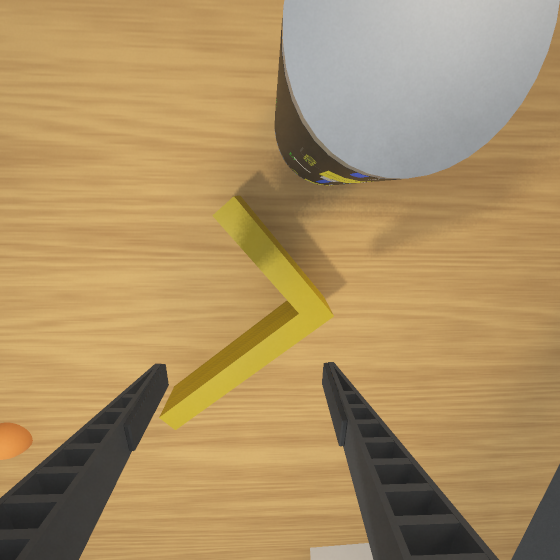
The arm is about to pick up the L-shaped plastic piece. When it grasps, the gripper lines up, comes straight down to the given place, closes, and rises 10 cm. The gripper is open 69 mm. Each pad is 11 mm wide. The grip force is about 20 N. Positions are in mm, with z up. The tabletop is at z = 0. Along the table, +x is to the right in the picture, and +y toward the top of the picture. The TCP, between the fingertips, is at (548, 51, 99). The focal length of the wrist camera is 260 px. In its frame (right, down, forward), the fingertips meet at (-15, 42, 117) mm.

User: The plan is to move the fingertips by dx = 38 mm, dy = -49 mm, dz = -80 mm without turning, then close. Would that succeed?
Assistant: No.

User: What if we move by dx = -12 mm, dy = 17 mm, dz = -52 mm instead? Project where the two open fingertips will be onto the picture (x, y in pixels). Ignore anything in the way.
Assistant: (175, 295) and (288, 295)

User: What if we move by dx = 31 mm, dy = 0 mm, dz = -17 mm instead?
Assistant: (242, 350) and (375, 349)

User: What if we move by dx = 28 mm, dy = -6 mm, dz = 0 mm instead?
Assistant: (233, 384) and (382, 382)
